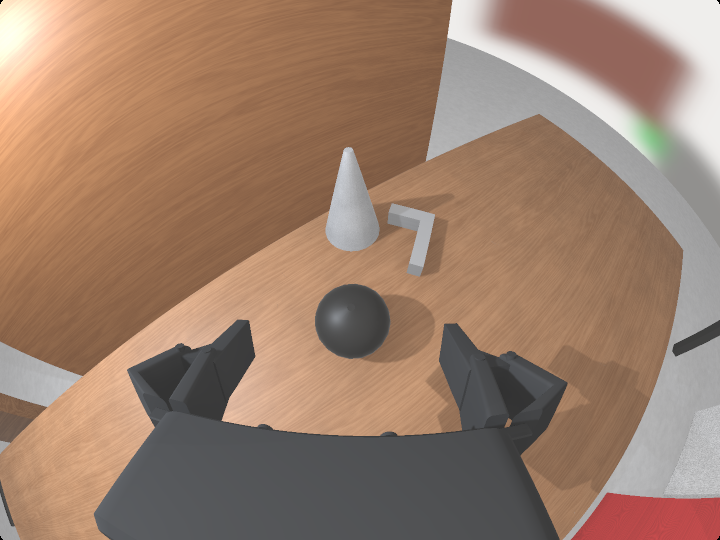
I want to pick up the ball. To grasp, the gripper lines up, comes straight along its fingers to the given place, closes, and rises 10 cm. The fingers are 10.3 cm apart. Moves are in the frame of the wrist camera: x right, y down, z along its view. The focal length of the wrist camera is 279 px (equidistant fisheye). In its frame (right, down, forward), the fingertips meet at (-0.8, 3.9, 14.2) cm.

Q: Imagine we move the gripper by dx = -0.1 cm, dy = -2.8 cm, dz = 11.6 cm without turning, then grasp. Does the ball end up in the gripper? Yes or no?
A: No

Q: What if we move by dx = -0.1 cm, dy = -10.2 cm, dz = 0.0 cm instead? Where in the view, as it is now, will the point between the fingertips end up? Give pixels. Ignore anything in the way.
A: (343, 153)

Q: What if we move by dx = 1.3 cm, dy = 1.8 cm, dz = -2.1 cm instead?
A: (370, 392)
